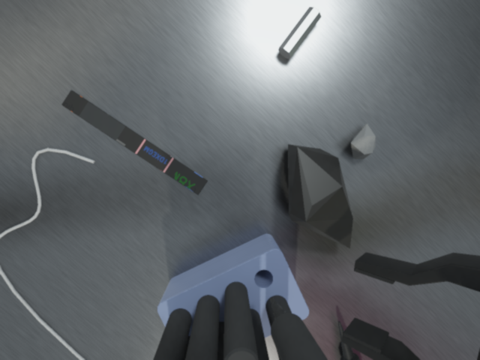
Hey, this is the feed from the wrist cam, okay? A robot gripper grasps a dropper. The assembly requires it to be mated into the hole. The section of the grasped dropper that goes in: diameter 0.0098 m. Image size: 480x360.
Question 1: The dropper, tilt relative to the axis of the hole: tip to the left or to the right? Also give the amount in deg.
4° left
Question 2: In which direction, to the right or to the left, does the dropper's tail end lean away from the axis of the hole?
right
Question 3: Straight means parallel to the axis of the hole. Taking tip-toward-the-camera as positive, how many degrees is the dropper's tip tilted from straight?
-2 degrees
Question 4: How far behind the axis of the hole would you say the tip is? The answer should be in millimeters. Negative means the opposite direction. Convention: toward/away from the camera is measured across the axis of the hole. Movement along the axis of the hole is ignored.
-3.5
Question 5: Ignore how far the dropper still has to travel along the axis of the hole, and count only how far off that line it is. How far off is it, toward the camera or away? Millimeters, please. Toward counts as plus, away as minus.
+3.5 mm
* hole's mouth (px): [263, 278]
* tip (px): [271, 299]
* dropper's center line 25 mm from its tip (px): [282, 319]
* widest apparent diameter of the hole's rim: 19 px
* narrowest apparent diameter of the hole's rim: 18 px
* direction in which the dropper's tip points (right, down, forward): [-0.11, -0.01, 0.99]
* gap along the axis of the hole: 39.4 mm
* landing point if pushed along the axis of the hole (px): [263, 274]
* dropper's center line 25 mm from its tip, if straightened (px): [279, 322]
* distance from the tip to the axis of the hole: 3.6 mm
